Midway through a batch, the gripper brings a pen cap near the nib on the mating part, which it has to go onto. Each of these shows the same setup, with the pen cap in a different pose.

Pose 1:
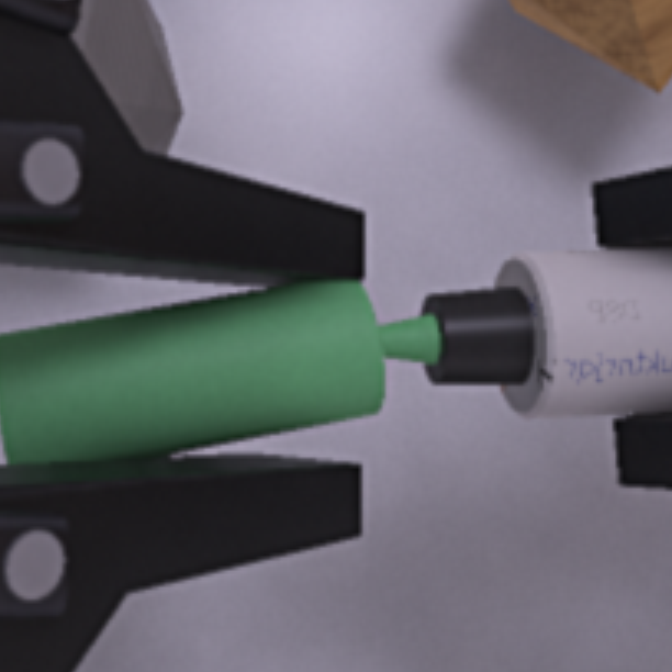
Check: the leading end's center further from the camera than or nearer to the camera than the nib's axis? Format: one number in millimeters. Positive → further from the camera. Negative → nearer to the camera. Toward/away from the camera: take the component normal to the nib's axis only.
-7.3
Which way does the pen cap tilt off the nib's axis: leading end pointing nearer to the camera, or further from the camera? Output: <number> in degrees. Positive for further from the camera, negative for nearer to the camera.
1
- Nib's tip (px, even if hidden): (374, 341)
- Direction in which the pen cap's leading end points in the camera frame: [0.97, -0.16, 0.18]

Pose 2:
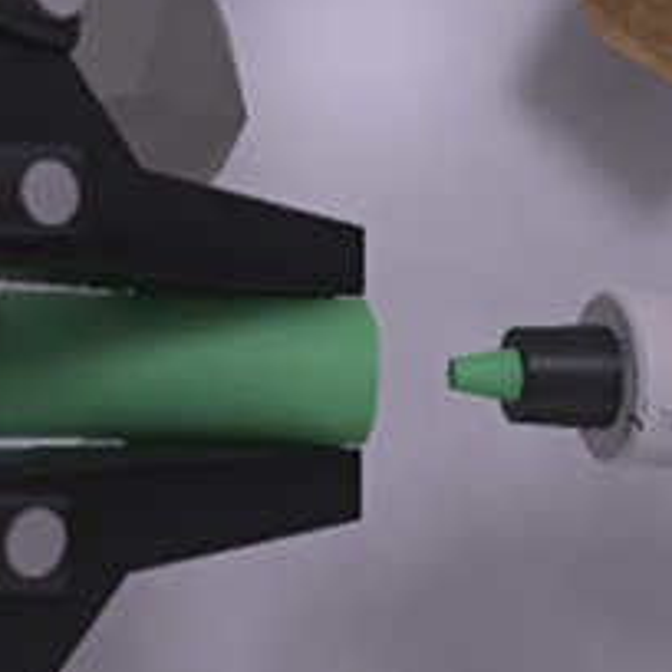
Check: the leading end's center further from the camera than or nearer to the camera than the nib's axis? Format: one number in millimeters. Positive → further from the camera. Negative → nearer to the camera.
0.0
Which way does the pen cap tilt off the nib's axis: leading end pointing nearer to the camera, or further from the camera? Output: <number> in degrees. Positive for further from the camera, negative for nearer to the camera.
0
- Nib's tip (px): (451, 373)
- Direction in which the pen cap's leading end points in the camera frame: [0.99, 0.04, 0.12]

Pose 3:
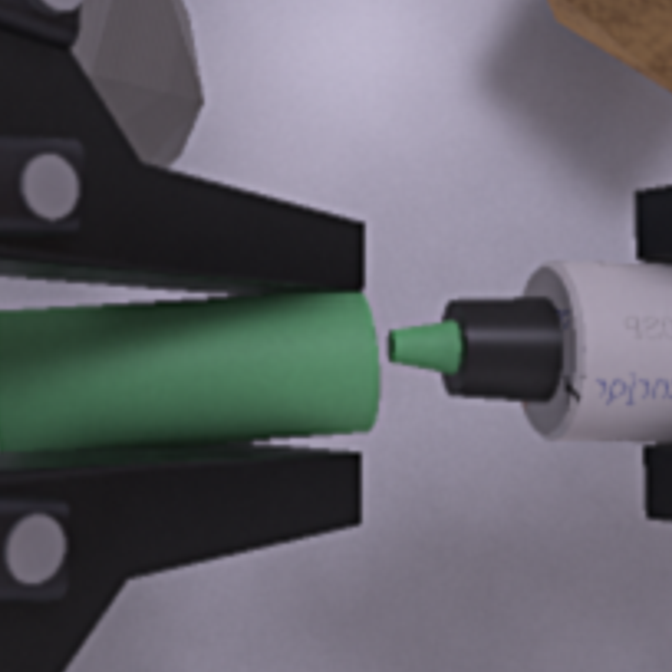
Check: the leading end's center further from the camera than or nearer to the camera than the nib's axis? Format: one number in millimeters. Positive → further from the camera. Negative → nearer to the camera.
0.7
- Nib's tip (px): (390, 346)
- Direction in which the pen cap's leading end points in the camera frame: [0.99, -0.06, 0.13]

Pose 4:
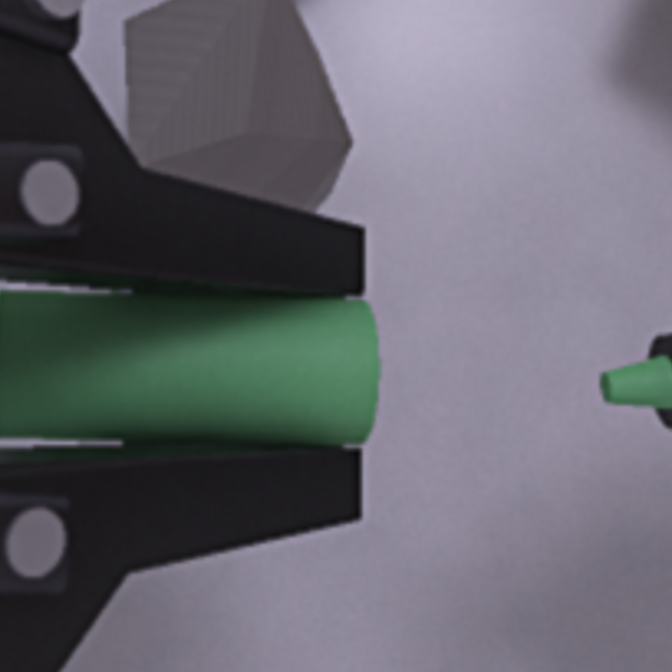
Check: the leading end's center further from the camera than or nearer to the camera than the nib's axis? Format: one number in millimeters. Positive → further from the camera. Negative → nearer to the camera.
-1.2
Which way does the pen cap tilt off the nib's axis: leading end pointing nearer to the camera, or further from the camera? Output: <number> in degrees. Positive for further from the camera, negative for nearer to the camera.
5
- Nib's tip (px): (605, 387)
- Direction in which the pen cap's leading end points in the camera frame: [0.99, 0.03, 0.13]

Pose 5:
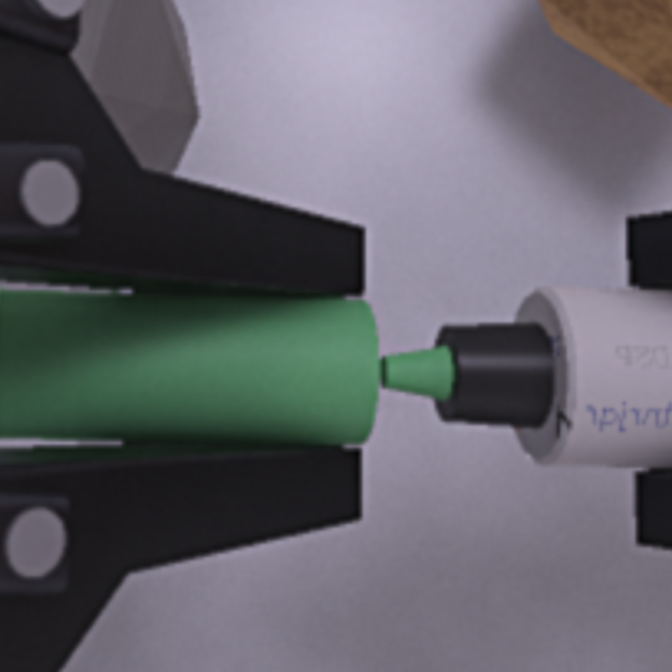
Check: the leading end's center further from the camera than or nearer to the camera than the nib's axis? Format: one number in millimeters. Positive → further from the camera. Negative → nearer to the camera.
0.0
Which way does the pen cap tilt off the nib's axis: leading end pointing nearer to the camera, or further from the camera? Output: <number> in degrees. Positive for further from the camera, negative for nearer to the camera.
0
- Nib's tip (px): (383, 372)
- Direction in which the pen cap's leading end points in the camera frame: [0.99, 0.03, 0.13]

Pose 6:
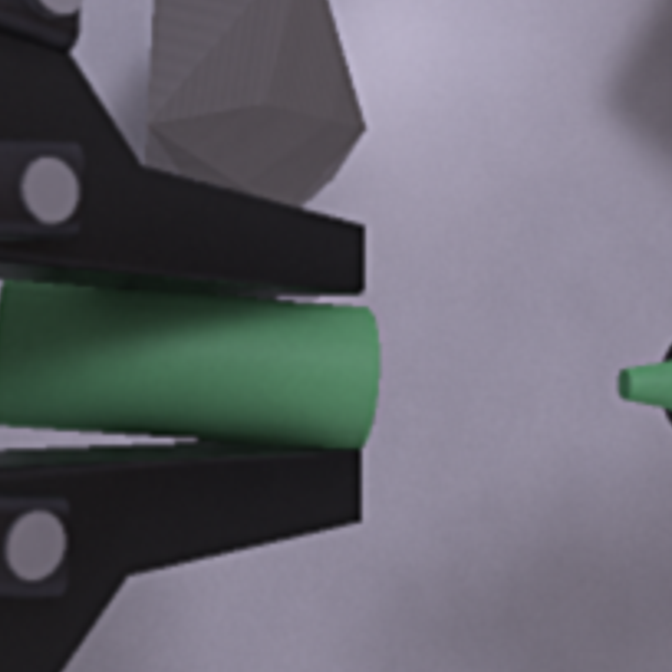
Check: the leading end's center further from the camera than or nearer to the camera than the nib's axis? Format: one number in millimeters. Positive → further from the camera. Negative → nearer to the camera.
0.5
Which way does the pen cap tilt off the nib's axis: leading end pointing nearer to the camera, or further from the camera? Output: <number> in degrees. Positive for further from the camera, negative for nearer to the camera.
0
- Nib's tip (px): (624, 384)
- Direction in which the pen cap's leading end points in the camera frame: [0.99, 0.09, 0.12]

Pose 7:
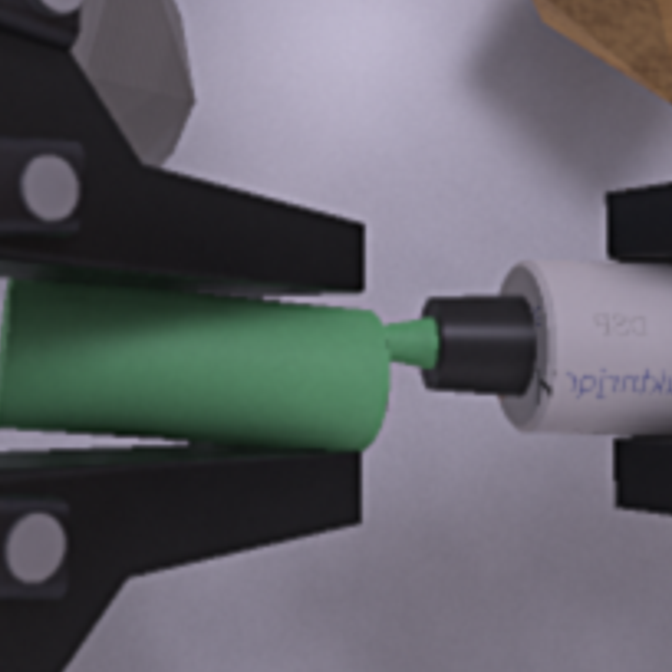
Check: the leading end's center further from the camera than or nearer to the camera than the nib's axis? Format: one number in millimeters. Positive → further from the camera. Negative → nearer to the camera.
-2.8
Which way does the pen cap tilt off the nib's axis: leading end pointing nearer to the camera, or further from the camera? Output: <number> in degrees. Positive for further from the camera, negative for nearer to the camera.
8
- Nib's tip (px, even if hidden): (370, 342)
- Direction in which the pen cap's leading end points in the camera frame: [0.96, 0.11, 0.26]

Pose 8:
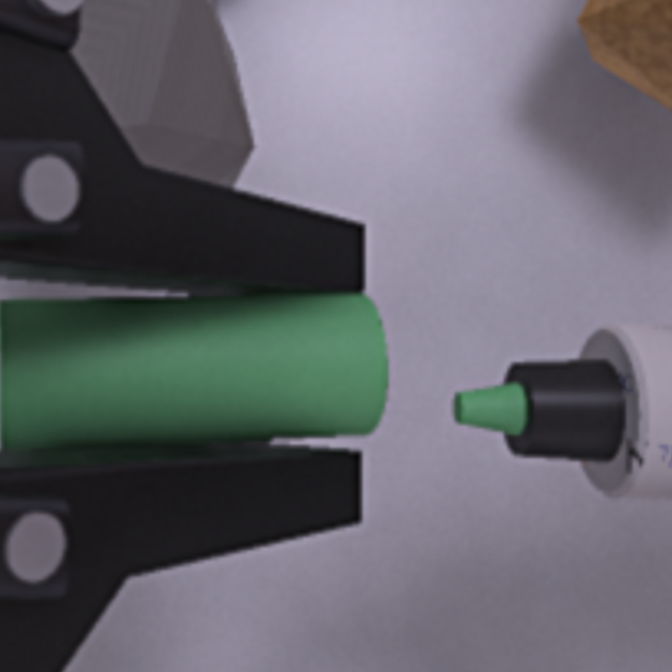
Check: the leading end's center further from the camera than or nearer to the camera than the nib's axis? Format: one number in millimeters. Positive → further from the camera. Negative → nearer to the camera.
-2.7
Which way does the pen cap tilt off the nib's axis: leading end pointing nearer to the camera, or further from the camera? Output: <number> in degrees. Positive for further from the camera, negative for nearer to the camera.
6
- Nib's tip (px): (457, 407)
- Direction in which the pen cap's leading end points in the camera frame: [0.97, -0.01, 0.24]
